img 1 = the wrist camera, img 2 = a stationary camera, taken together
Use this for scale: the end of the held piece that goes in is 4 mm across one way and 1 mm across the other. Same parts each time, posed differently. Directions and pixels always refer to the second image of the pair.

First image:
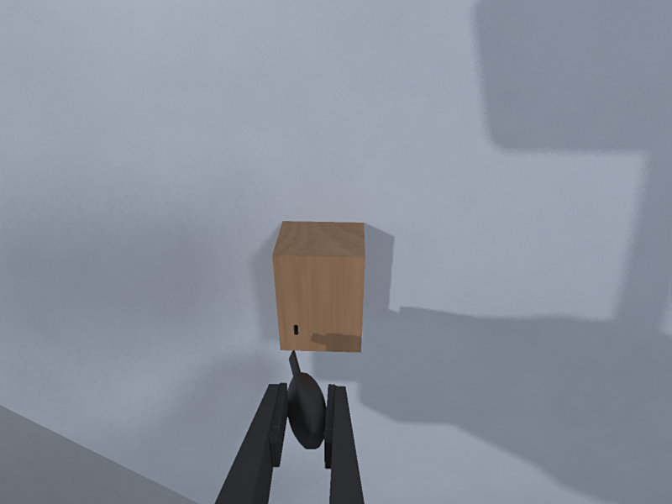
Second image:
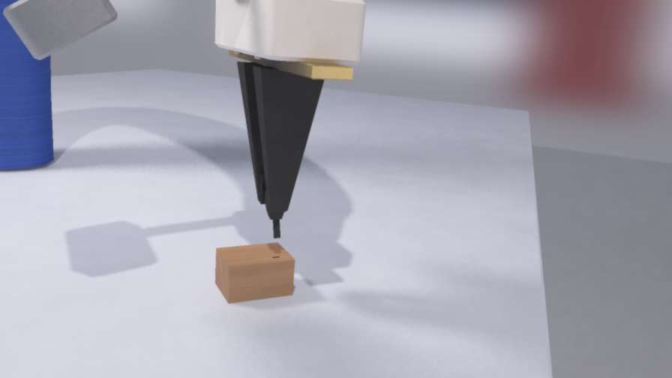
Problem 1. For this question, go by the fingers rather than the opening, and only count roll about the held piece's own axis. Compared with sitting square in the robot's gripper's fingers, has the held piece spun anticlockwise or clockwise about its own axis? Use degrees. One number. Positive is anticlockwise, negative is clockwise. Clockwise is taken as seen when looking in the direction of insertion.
-23
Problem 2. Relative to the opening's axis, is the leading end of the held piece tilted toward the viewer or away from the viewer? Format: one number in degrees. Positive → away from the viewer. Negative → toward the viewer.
-17
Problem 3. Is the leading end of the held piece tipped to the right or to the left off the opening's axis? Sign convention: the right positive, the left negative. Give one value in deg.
6
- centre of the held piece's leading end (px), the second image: (277, 238)
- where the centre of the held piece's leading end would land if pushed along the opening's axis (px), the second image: (276, 257)
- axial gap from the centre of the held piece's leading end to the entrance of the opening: 12 mm

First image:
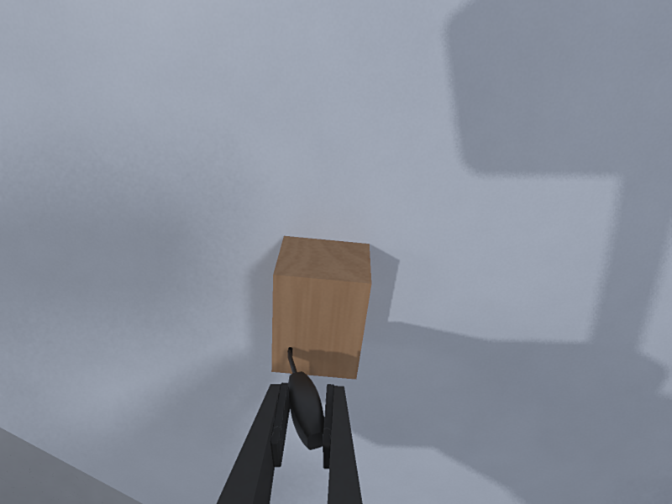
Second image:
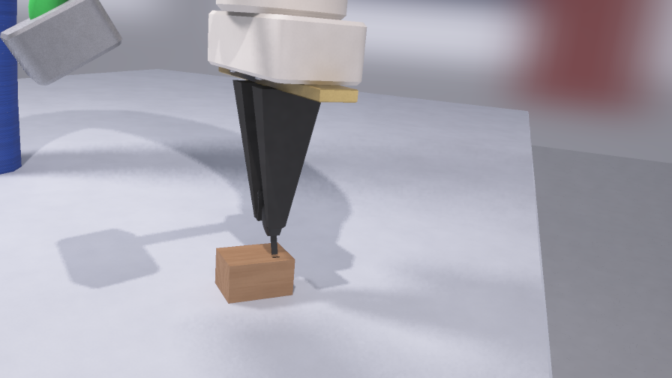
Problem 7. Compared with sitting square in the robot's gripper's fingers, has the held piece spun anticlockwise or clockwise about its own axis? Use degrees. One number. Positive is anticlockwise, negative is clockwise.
0
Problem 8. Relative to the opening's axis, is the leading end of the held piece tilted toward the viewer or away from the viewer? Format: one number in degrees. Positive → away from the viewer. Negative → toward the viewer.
-18
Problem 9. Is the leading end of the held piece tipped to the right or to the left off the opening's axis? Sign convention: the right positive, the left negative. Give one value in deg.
7
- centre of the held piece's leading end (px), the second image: (274, 254)
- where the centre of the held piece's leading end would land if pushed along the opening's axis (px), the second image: (274, 257)
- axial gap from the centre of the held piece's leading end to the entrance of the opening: 2 mm

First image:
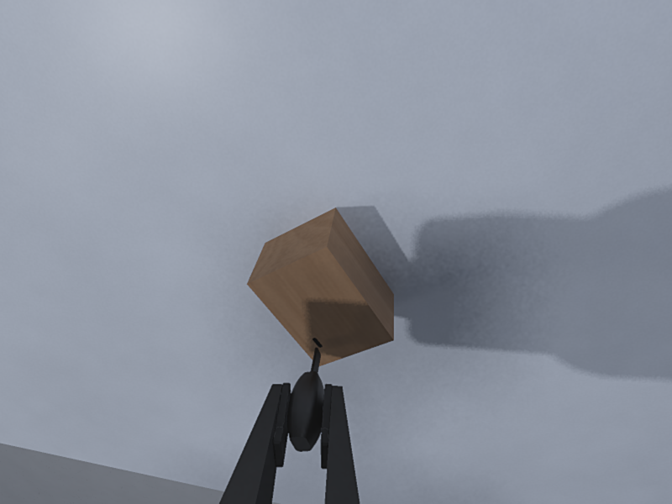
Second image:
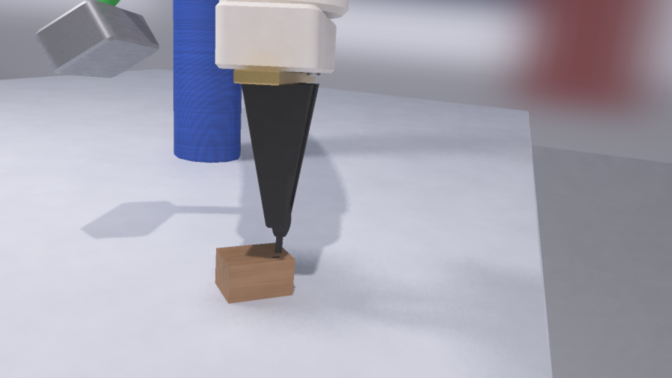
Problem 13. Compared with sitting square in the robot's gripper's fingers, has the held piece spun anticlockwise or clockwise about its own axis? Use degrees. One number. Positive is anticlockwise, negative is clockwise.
17
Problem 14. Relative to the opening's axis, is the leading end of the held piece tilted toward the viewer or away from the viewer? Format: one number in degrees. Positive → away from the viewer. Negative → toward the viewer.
0
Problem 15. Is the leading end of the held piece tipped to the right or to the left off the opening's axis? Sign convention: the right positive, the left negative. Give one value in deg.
-1
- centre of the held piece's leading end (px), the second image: (278, 252)
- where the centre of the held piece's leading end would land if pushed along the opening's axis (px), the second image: (278, 257)
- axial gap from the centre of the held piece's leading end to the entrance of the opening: 3 mm

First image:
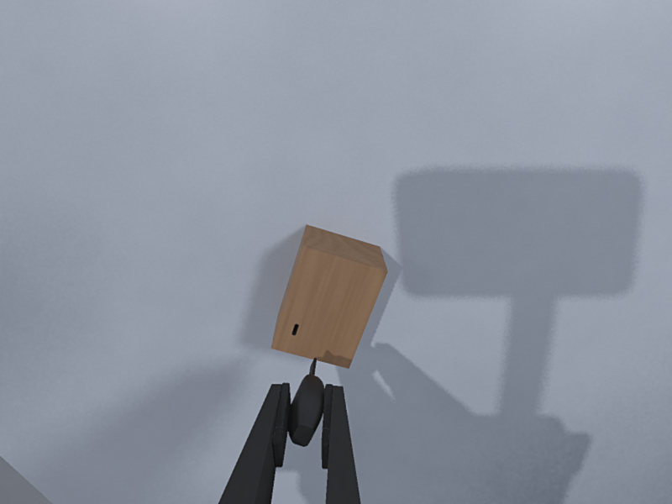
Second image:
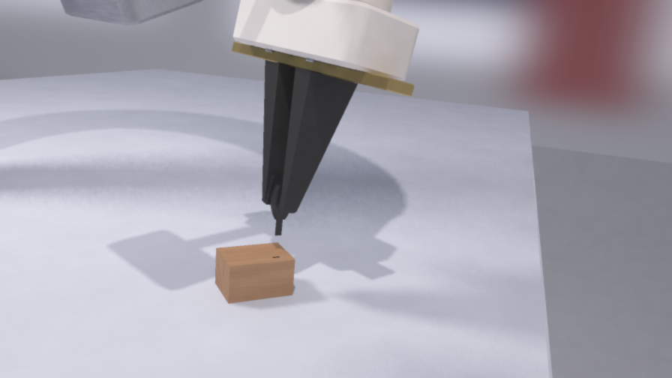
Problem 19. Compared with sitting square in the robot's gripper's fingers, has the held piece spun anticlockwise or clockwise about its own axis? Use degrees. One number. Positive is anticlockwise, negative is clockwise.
-22
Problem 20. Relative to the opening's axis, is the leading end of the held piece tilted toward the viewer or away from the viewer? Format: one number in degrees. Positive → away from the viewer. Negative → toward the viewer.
3
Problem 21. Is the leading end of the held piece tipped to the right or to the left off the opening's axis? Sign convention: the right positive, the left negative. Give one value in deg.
-2
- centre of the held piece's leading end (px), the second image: (278, 235)
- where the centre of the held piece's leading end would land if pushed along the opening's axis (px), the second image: (277, 251)
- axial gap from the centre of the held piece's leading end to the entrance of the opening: 10 mm
